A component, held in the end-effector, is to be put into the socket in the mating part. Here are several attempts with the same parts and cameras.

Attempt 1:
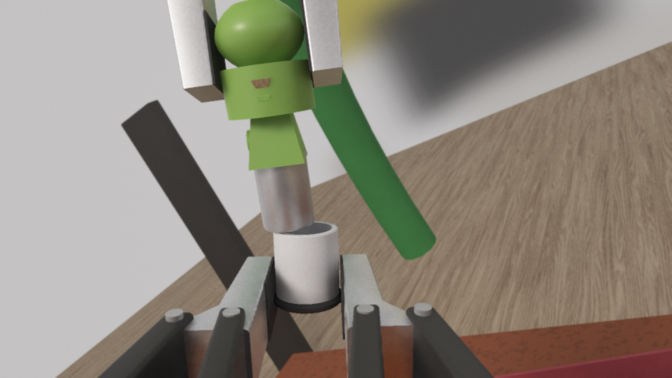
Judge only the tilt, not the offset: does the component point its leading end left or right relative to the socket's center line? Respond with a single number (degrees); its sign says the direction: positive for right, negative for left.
6

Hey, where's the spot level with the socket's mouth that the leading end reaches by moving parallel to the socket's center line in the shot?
(290, 228)

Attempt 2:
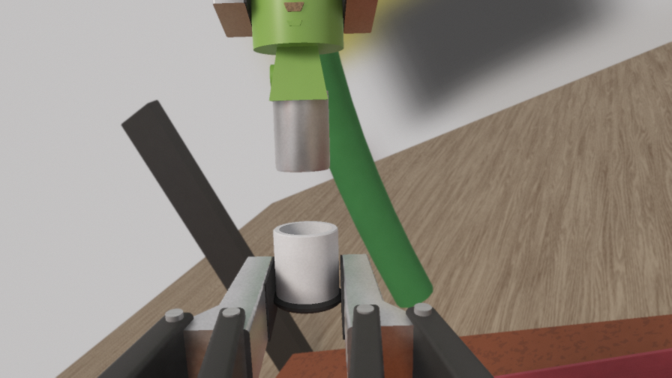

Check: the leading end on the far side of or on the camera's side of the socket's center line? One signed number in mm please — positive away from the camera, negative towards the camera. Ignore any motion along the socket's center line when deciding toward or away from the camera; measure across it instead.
-4

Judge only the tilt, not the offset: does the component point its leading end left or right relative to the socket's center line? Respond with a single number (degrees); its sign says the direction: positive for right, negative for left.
0

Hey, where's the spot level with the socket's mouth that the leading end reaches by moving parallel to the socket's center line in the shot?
(305, 230)

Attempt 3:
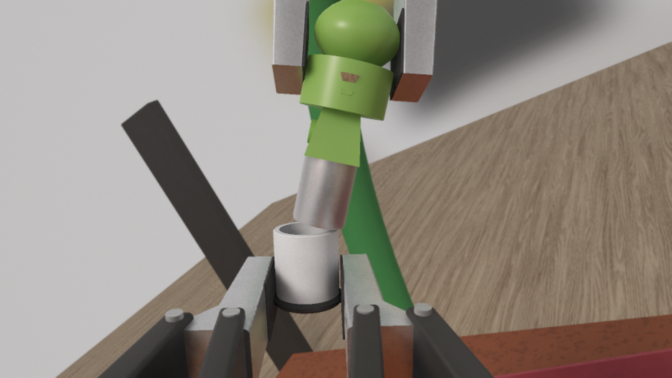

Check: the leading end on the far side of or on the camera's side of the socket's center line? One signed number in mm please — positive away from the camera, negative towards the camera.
-2

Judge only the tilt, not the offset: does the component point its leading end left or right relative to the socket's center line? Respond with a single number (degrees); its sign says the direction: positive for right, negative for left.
-13

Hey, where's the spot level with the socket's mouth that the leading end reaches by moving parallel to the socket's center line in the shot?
(318, 228)

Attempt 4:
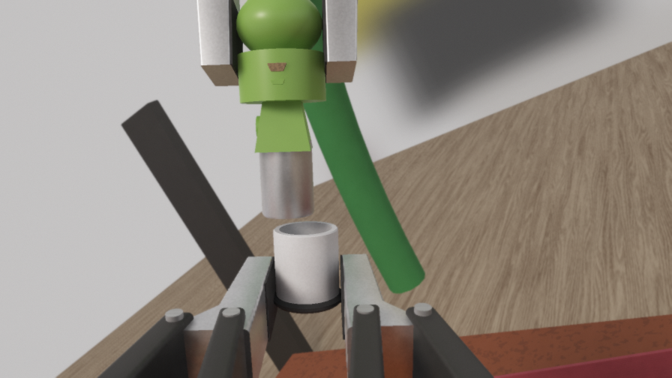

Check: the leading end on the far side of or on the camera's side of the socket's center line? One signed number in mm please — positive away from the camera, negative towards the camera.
1

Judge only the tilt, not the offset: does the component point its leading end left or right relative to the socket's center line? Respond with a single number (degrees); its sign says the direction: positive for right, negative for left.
0

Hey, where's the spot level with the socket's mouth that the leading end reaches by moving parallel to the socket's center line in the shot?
(289, 227)

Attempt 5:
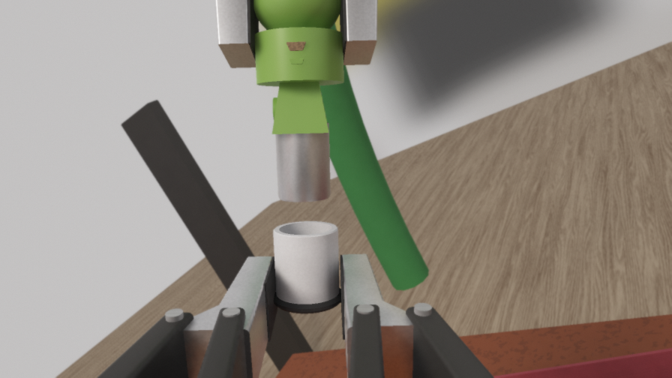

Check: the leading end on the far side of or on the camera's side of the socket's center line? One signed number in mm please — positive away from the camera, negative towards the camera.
0

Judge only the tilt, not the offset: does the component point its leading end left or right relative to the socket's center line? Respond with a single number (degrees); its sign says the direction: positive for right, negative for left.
0

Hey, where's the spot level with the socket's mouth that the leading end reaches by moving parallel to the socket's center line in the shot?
(305, 228)

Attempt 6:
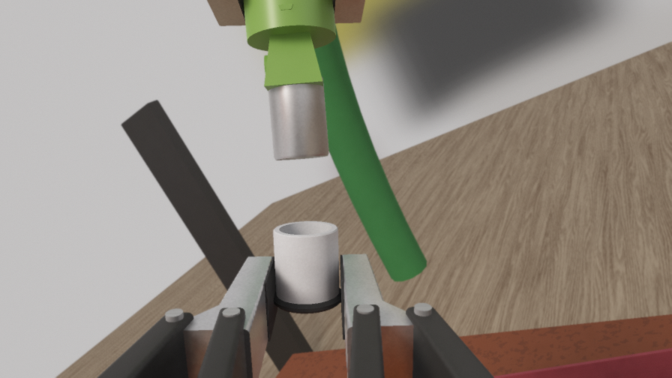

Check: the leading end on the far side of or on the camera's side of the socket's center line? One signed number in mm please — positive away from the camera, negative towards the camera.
-6

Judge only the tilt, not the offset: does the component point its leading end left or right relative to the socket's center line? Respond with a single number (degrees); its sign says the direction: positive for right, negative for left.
3

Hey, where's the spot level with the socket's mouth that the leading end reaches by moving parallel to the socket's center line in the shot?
(304, 232)

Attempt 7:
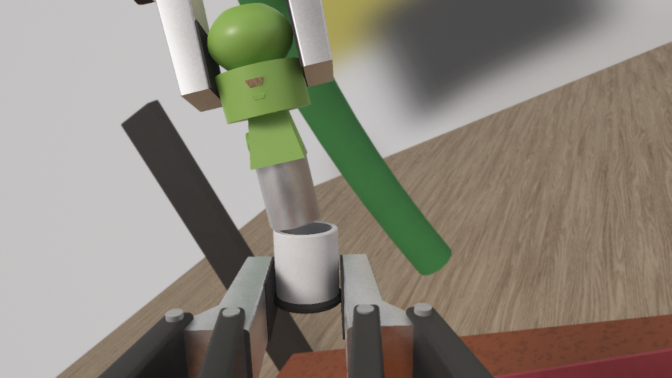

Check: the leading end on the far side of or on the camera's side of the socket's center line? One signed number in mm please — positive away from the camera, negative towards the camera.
1

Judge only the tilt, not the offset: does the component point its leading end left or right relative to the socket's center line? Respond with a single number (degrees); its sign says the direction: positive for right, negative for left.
11

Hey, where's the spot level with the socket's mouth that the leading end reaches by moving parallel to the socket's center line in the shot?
(296, 227)

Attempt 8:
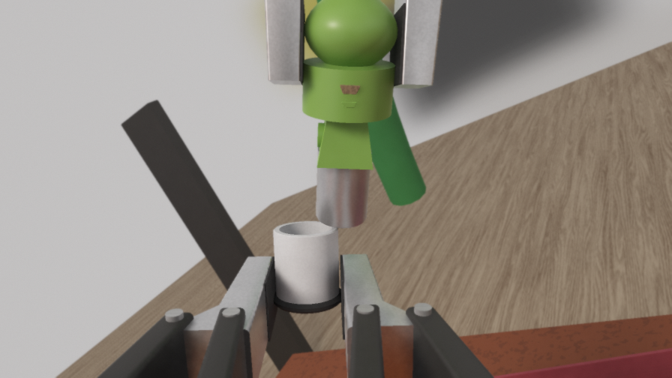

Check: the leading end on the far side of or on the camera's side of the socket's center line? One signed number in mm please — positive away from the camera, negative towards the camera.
5

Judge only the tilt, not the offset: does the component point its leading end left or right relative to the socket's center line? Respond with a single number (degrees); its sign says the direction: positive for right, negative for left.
-3

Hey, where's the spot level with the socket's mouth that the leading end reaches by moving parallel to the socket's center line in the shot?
(341, 224)
